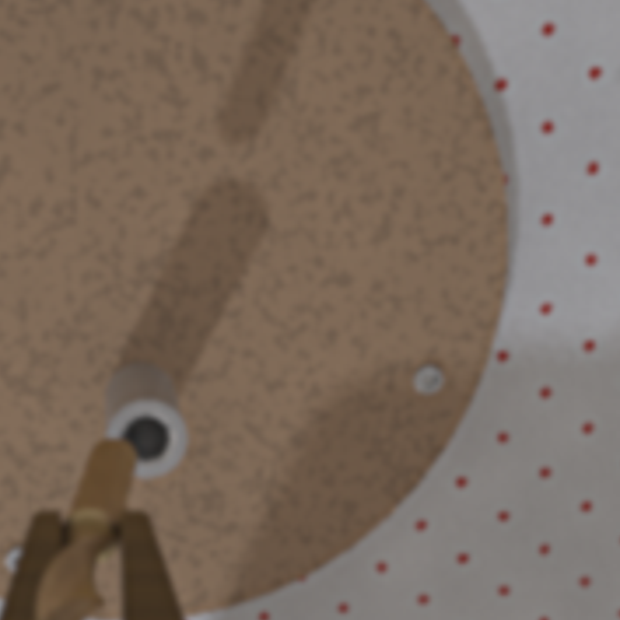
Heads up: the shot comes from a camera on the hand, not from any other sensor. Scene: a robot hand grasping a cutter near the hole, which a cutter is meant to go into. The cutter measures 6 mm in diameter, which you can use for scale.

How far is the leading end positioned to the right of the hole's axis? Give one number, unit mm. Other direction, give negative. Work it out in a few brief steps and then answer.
Leading end at (113, 459), hole at (146, 439)
Gap along the axis ≈ 9.4 mm
Pushed straight in, it lands at (112, 437)
Its miss has a component of 34.4 px to the left
Scale that way ≈ 7.67 px/mm
Offset = 34.4 / 7.67 = 4.5 mm
Answer: -4.5
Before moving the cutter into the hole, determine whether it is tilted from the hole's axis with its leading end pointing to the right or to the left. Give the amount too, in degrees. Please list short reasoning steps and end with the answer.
Leading end at (113, 459)
30 mm back along its center line: (86, 548)
If it were straight, that would be at (119, 552)
The difference has a component of 31.5 px to the left
At about 10.23 px/mm, that's 31.5 / 10.23 = 3.1 mm
Its back end leans asin(3.1 / 30) = 6° that way, so its leading end points to the right
Answer: right, 6°
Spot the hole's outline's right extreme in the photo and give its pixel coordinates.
(170, 436)
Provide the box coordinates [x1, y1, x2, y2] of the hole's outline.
[122, 416, 171, 462]
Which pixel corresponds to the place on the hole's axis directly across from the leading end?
(150, 461)
